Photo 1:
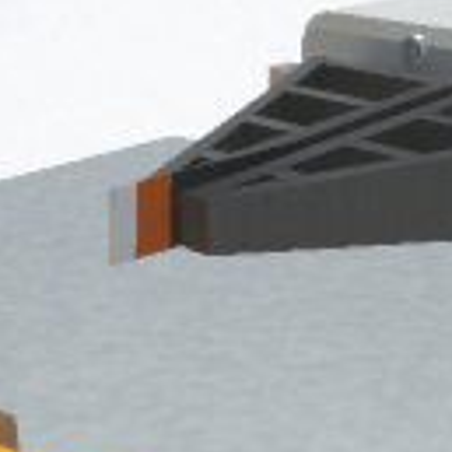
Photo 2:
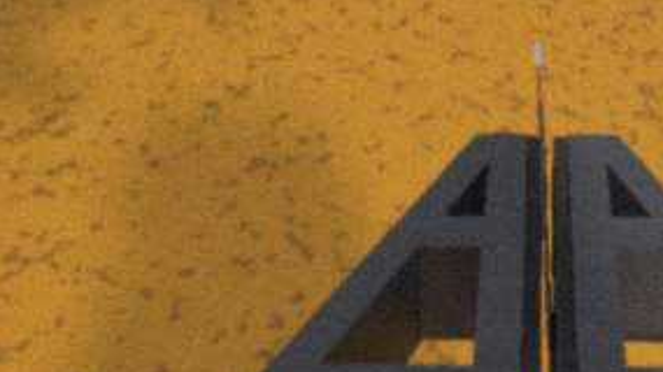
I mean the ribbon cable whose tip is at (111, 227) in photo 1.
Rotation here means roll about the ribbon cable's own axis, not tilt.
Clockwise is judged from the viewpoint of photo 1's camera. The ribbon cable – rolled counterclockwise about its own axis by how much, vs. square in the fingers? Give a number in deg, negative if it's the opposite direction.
-4.1
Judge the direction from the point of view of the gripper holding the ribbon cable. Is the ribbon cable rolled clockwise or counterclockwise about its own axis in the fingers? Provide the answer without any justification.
counterclockwise
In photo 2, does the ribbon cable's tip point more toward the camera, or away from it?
away
